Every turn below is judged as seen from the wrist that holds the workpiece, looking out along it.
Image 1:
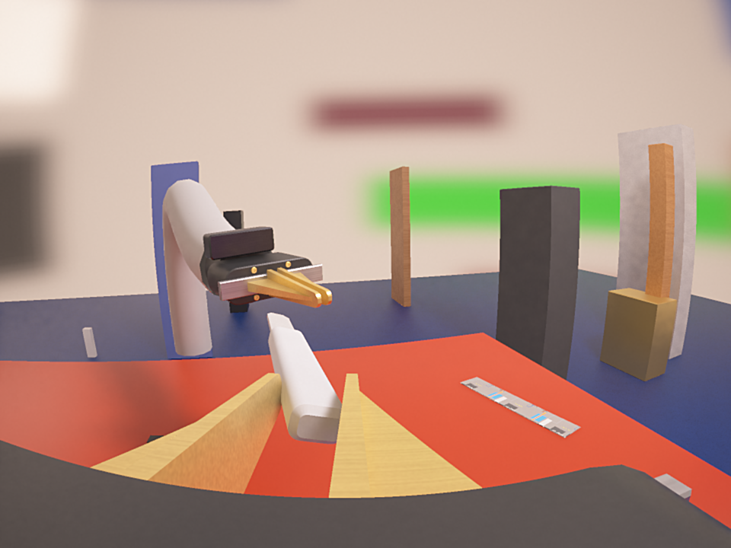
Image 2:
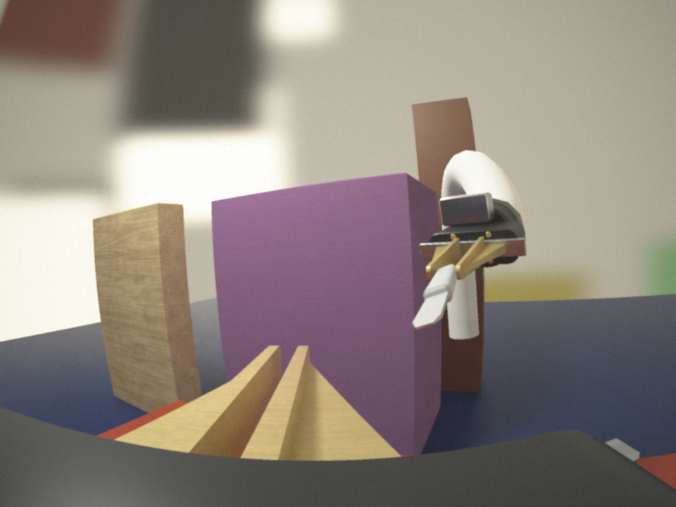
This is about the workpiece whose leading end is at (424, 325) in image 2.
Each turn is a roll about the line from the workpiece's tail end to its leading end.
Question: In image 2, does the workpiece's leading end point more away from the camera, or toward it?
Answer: Toward
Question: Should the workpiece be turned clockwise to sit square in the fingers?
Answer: No
